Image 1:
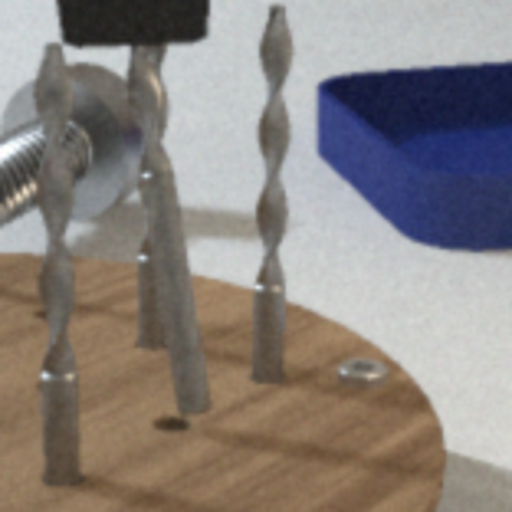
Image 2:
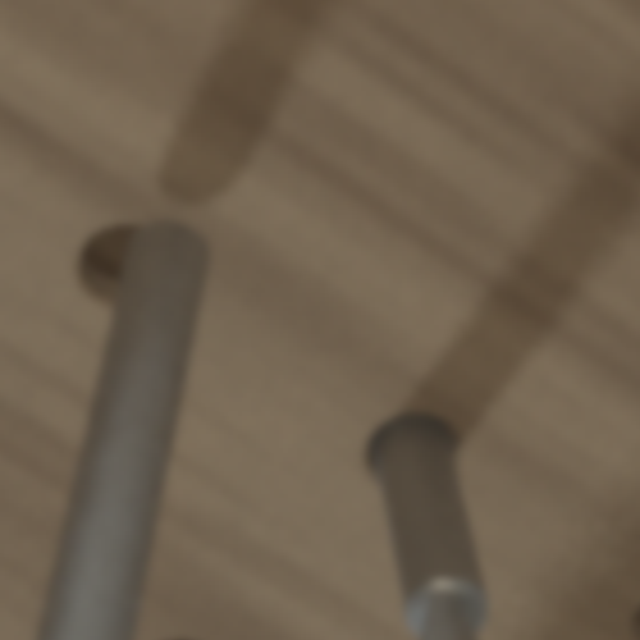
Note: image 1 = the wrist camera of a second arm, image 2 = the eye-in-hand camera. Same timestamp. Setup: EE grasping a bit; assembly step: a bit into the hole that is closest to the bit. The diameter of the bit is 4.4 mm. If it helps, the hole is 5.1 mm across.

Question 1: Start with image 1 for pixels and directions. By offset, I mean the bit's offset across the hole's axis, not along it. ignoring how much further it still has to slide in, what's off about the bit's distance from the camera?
it's too close
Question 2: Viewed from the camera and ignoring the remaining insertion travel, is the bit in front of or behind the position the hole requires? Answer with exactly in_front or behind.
in_front
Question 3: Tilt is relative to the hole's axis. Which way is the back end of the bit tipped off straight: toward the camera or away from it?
The back end is tipped away from the camera.
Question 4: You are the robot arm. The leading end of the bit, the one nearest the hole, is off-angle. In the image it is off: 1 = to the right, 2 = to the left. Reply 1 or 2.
1
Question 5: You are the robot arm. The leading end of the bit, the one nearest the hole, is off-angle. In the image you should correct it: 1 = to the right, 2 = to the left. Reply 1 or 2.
2
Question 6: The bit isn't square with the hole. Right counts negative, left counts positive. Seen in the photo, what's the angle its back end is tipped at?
9.4°
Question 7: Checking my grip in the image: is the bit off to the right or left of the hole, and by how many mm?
Right, 2.9 mm
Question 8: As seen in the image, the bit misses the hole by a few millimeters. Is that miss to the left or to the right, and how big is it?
To the right, 2.9 mm
